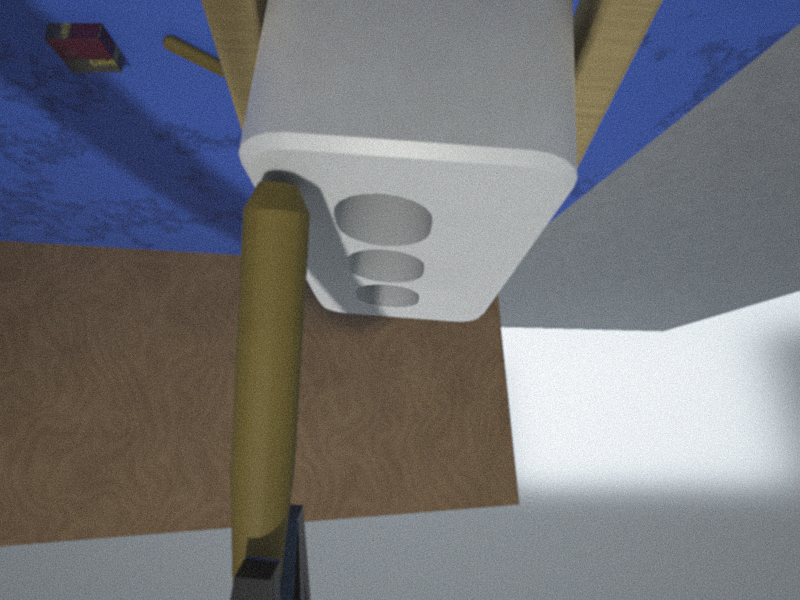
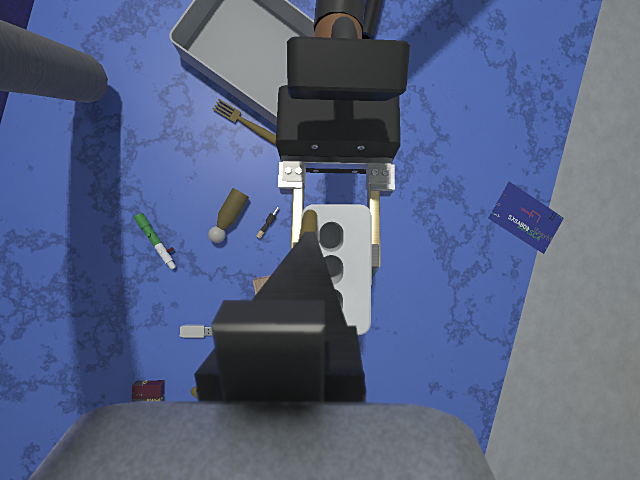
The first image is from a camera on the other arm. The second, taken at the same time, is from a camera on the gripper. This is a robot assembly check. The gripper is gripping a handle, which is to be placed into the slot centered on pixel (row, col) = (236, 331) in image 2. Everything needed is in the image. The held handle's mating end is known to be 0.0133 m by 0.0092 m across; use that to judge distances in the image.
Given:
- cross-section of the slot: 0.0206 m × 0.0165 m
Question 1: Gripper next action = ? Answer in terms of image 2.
Swing the handle's tail end 21° up in the image, pivoting on its leading end. Turn it 18° counterclockwise, as seen from its tail end. Shift the handle 1.47 cm right and 1.34 cm down in the image. Then guide it straight in.

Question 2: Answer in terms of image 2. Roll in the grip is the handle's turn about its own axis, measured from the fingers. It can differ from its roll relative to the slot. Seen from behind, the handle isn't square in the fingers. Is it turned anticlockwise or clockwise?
clockwise

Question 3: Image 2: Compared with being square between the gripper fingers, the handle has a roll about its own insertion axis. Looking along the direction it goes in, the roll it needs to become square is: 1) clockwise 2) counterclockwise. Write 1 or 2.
2
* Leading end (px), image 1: (278, 185)
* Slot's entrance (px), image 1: (383, 222)
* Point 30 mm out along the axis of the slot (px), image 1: (366, 400)
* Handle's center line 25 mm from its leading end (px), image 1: (268, 355)
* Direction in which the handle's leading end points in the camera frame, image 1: [0.08, -0.99, -0.08]
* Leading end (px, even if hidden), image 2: (309, 217)
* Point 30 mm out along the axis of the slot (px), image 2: (333, 238)
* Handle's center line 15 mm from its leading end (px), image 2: (308, 224)
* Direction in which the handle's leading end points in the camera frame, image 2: [0.01, -0.38, 0.92]
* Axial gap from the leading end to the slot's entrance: 0.15 cm
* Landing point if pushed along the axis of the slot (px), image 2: (309, 217)
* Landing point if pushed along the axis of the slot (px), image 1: (279, 176)

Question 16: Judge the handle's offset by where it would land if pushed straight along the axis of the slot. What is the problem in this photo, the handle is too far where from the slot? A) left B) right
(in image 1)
A
